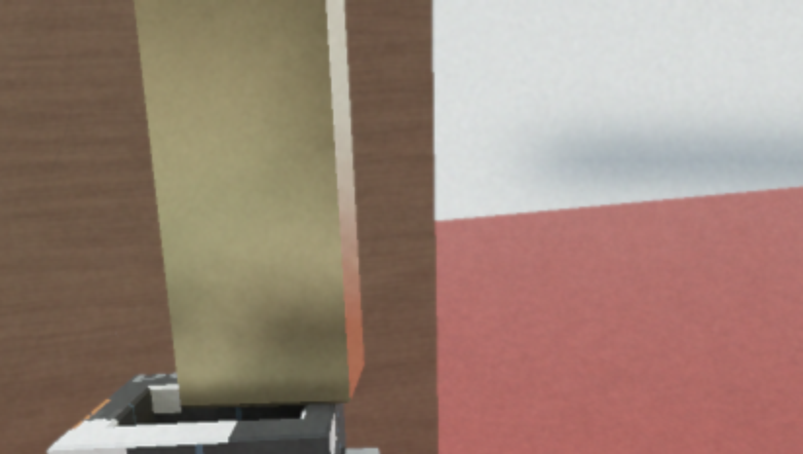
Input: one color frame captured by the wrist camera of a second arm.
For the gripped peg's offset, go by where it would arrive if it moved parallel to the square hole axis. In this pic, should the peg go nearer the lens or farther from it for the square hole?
Nearer
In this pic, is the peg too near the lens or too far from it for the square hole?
Too far
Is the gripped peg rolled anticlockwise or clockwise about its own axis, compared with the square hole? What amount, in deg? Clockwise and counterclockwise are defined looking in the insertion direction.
Clockwise, 4 deg
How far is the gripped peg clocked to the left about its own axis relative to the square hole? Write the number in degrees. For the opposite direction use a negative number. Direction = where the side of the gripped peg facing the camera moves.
4
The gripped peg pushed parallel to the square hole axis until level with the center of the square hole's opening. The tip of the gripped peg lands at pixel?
(279, 391)
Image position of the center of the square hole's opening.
(219, 400)
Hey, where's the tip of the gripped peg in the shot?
(279, 387)
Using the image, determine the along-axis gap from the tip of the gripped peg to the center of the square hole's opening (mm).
0.6 mm
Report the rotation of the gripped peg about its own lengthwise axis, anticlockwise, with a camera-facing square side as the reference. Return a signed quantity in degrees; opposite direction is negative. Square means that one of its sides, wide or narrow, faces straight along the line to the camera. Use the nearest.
-10
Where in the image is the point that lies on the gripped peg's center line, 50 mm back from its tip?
(253, 78)
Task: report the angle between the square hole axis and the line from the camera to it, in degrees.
78 deg
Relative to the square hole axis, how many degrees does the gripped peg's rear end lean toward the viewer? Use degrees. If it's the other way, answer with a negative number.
1
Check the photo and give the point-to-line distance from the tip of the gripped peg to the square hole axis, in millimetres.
11.1 mm
